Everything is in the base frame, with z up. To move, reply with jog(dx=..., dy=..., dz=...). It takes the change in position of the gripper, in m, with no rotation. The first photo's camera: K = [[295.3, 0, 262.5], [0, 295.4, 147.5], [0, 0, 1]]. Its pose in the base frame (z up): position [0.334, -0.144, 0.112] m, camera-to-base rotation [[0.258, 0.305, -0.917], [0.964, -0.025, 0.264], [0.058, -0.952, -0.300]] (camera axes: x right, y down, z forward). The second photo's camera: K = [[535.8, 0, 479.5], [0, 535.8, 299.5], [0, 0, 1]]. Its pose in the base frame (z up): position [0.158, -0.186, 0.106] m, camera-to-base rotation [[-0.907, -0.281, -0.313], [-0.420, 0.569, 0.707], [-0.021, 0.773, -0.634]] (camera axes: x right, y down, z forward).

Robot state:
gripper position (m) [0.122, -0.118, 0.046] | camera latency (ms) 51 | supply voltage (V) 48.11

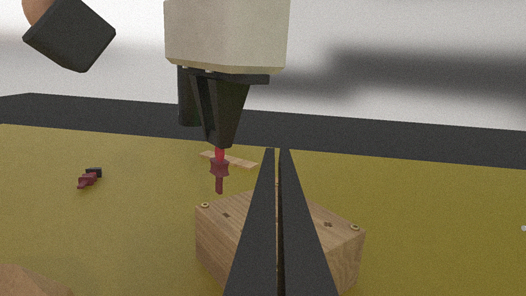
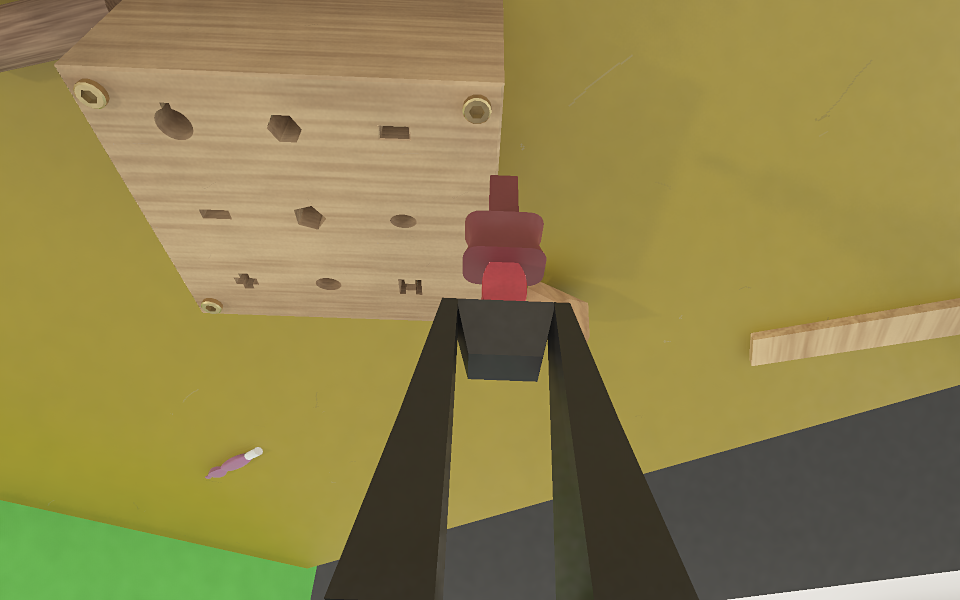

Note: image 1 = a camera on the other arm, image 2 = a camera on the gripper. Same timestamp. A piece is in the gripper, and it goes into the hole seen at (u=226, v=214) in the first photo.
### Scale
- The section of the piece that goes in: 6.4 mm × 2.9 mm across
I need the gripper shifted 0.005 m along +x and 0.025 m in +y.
jog(dx=0.005, dy=0.025, dz=0.000)
